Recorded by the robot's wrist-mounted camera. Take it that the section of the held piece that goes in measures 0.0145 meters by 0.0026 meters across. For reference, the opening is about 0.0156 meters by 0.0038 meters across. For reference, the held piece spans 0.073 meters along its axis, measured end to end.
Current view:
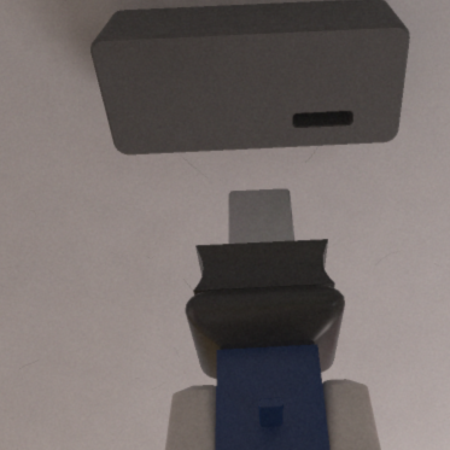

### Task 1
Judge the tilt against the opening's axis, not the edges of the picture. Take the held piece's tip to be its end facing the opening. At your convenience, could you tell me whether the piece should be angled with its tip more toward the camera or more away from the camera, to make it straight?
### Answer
Away

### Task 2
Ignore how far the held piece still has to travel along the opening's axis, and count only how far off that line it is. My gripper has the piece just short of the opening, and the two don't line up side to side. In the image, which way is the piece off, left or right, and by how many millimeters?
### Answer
Left, 18.1 mm

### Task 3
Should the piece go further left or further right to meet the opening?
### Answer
right

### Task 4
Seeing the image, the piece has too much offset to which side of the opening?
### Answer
The left

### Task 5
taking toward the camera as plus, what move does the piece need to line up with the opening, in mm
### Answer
+5.5 mm

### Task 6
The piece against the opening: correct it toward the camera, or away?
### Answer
toward the camera
